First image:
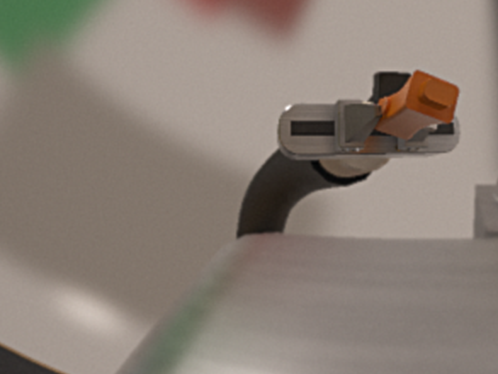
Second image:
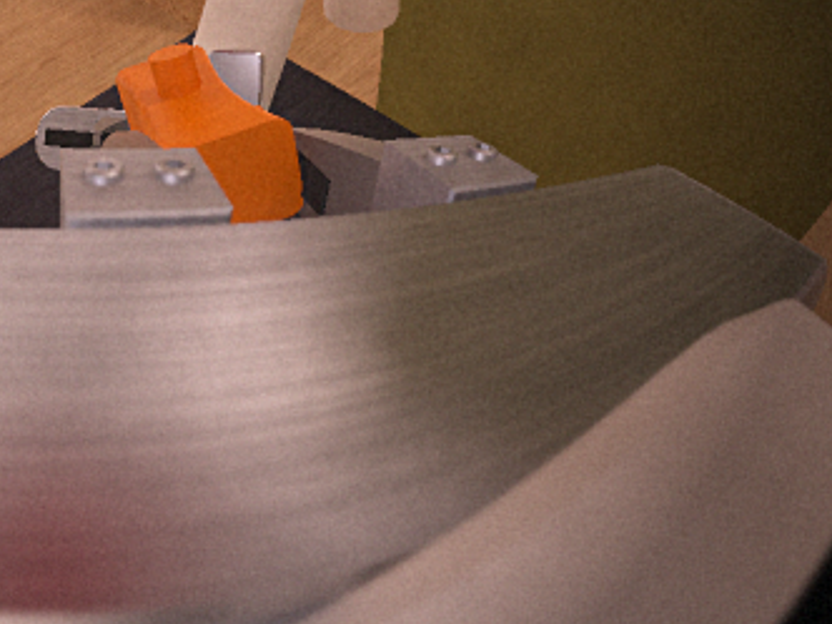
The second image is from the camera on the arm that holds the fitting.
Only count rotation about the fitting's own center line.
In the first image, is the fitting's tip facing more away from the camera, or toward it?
Toward
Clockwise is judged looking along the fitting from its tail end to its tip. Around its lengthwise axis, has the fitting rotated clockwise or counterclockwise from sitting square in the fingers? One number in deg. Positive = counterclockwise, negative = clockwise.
19
